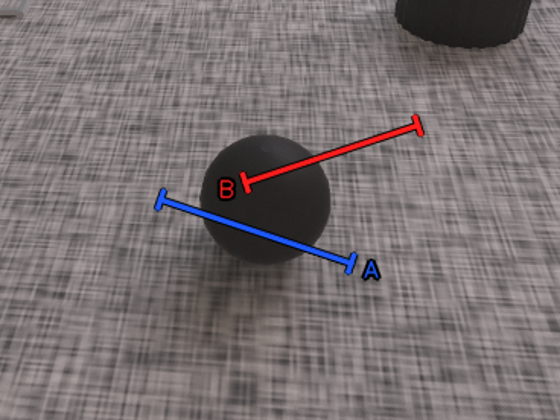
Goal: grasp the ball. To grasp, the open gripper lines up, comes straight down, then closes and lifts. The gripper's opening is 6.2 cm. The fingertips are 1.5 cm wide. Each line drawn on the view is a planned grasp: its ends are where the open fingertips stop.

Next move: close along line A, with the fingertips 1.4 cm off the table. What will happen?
It's held firmly, and lifts cleanly.
